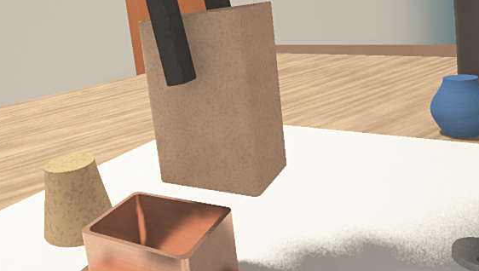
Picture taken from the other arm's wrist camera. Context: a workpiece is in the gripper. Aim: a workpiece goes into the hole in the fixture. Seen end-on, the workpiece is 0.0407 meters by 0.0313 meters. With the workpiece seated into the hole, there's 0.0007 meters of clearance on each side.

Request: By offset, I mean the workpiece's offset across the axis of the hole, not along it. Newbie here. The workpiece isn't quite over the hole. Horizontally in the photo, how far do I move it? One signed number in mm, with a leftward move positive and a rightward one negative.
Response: +27.8 mm
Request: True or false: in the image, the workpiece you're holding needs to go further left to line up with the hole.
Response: True
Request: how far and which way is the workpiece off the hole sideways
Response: 27.8 mm right
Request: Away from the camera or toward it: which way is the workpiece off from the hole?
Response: away
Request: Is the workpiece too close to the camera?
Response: No.
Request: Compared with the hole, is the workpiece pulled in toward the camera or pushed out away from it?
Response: Pushed out
